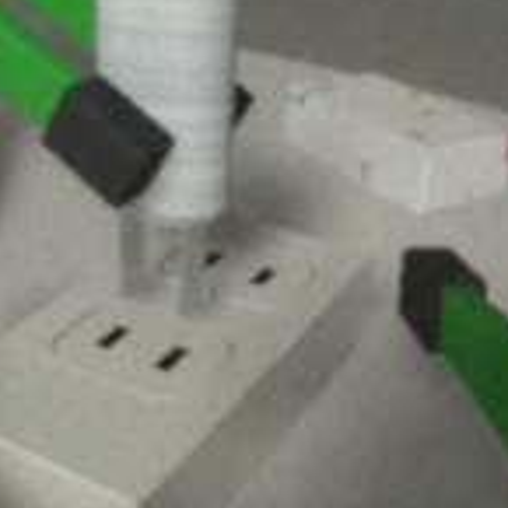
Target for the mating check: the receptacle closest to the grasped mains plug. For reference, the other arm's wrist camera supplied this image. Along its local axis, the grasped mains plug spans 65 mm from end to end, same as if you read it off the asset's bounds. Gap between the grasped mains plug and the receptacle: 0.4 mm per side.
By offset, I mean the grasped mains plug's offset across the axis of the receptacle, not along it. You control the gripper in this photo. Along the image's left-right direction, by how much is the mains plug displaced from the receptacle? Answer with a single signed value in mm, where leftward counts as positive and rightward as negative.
-3 mm
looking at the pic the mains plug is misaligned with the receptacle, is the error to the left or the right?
to the right
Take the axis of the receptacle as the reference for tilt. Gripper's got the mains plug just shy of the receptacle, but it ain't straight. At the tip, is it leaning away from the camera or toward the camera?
Toward
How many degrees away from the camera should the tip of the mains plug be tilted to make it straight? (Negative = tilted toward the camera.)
6°
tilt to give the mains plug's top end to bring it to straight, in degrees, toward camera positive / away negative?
+6°
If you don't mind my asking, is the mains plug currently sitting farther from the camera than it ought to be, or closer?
farther
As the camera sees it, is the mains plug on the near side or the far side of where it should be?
the far side
